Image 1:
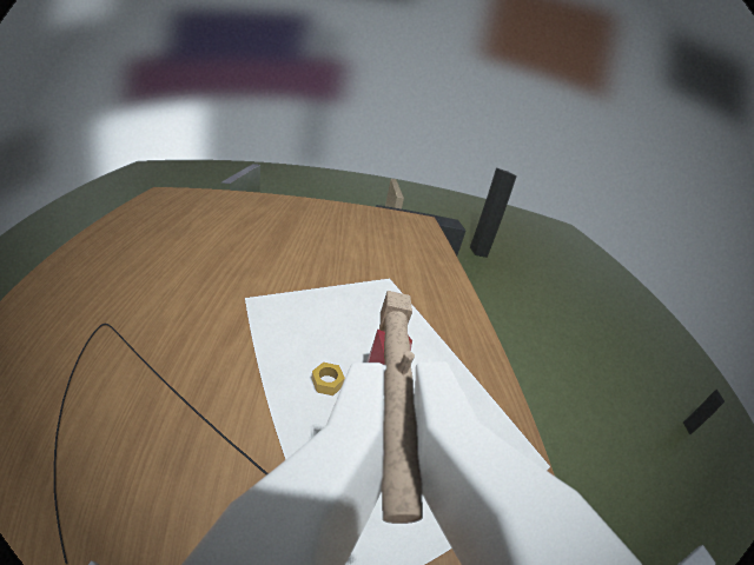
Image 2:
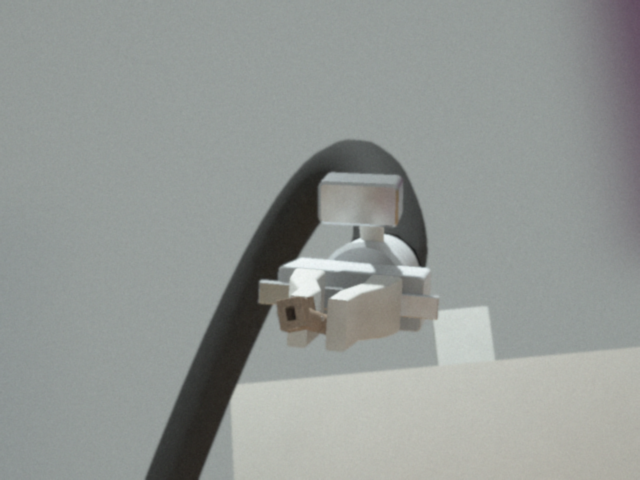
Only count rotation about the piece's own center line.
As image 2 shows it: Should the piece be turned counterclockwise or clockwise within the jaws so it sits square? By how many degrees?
16 degrees clockwise
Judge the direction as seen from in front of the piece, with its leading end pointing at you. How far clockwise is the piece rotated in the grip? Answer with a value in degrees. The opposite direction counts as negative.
-16
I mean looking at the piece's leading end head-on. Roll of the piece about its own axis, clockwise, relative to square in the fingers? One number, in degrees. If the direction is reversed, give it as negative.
-16
